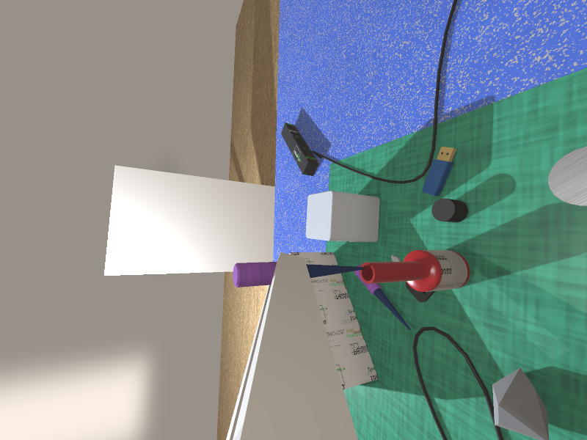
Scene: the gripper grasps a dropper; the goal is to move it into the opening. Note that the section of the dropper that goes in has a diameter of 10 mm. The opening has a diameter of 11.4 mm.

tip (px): (362, 268)
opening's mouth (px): (367, 272)
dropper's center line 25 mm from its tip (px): (333, 269)
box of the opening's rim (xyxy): [361, 264, 373, 281]
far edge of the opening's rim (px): (361, 273)
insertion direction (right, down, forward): [0.89, 0.06, 0.44]
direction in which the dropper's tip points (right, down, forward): [0.90, 0.04, 0.43]
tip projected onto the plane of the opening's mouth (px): (363, 268)
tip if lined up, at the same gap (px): (365, 273)
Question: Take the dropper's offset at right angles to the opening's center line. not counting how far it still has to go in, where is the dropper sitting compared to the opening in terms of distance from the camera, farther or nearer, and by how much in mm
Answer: farther, 2.9 mm
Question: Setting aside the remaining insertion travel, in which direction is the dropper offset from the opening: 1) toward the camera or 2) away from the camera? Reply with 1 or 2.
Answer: 2
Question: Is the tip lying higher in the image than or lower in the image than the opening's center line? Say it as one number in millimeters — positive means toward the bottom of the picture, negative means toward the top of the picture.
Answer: -3.4
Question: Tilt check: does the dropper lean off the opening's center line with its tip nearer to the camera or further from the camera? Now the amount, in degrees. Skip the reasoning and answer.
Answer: 1° nearer
